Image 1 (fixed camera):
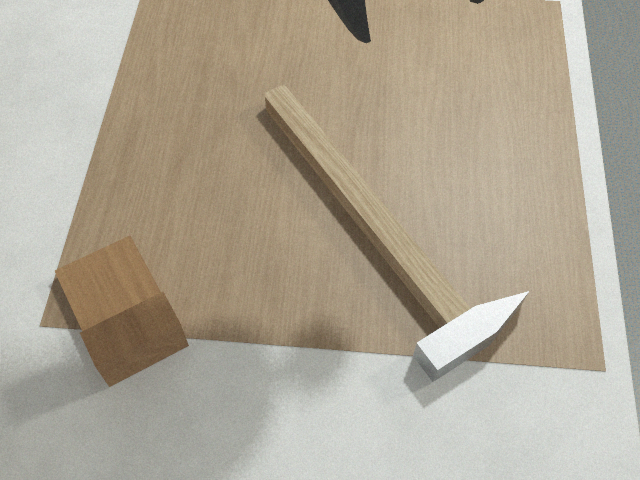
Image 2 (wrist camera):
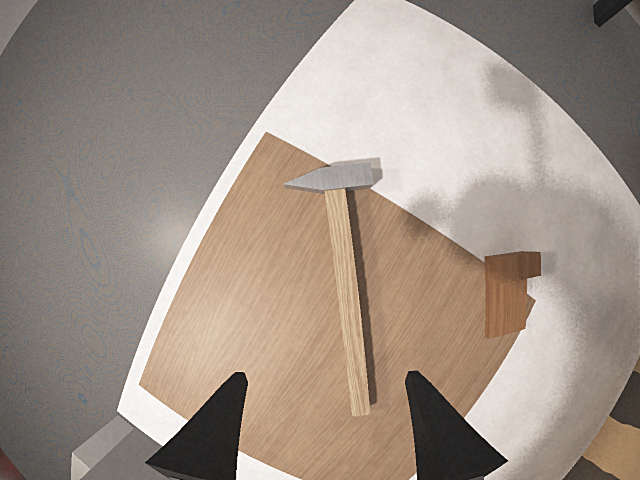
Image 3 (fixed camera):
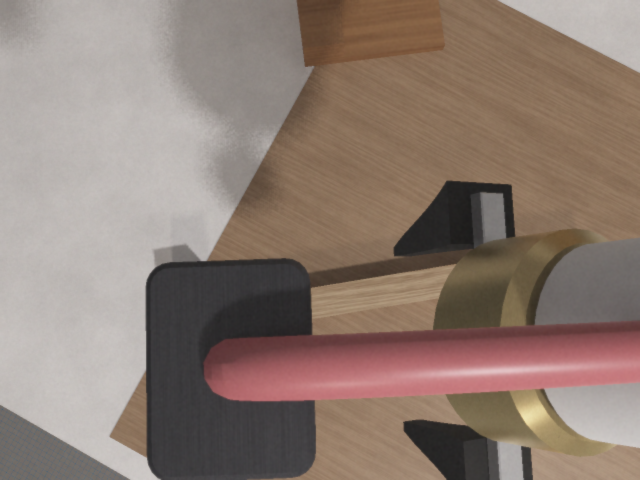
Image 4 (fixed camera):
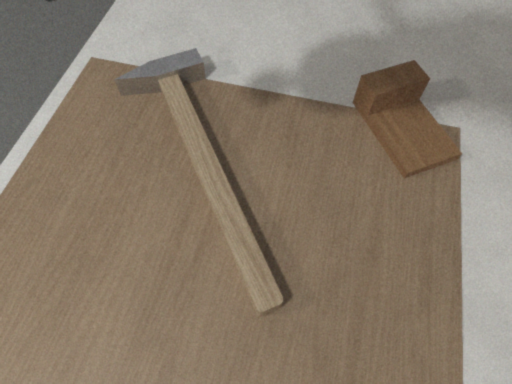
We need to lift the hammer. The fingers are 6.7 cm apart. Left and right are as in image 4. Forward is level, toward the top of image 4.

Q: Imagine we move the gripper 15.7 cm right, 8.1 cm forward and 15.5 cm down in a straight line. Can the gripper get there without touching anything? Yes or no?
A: No
